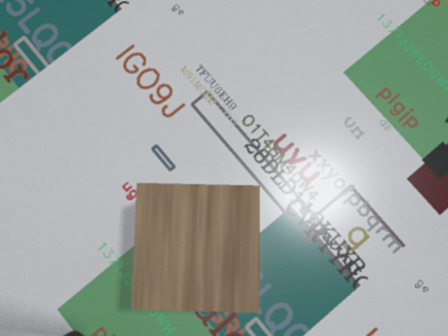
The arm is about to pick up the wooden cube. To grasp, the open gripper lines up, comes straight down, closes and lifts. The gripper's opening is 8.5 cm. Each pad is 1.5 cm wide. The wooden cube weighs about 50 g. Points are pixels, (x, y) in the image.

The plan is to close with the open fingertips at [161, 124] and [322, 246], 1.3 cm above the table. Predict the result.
It slips out as the fingers close.
